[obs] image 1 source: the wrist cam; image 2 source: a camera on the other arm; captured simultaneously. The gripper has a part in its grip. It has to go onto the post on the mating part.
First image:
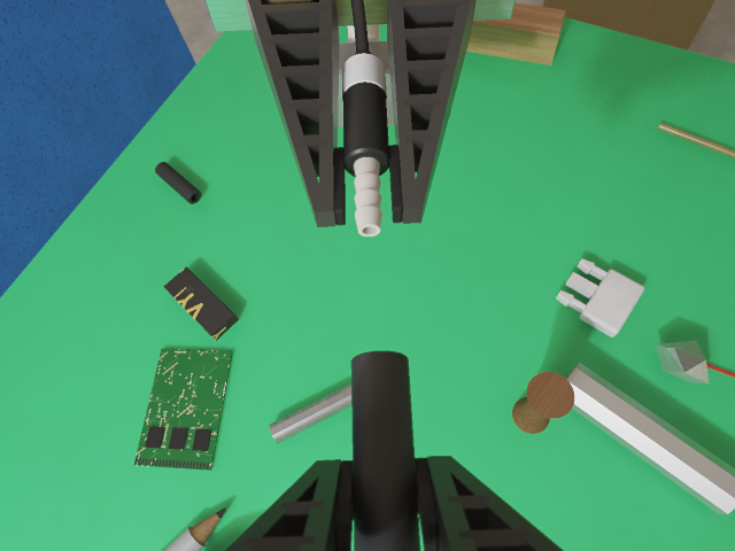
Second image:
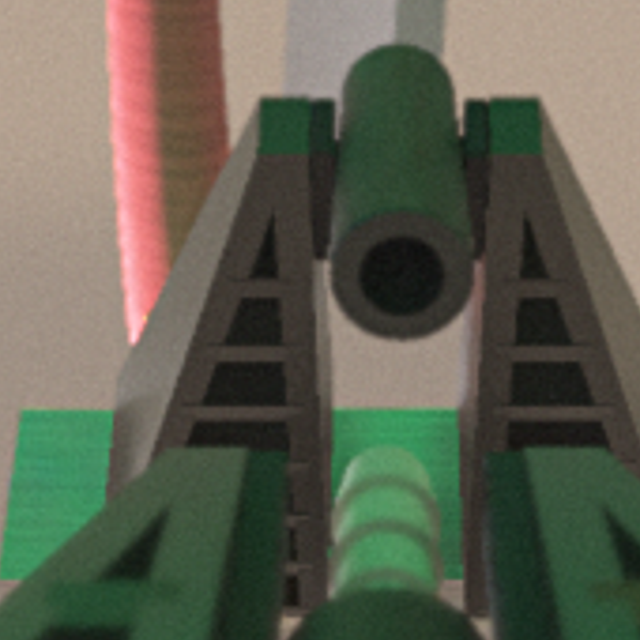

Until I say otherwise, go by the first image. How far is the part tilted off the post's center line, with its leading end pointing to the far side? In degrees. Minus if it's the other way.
-2
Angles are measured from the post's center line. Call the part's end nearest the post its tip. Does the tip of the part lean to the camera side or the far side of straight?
It leans to the camera side, by 2°.
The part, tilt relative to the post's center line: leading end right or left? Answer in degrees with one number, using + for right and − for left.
0
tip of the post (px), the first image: [369, 230]
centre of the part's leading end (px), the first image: [379, 359]
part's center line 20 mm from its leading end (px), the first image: [384, 467]
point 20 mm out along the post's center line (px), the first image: [371, 312]
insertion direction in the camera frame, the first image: [-0.03, -0.88, 0.48]
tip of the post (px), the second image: [386, 483]
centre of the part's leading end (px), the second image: [401, 276]
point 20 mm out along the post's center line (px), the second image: [386, 334]
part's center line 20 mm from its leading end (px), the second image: [399, 173]
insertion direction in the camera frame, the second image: [0.00, 0.17, -0.98]
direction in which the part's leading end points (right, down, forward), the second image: [0.00, 0.22, -0.98]
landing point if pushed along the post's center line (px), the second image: [406, 483]
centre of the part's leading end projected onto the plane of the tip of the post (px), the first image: [374, 230]
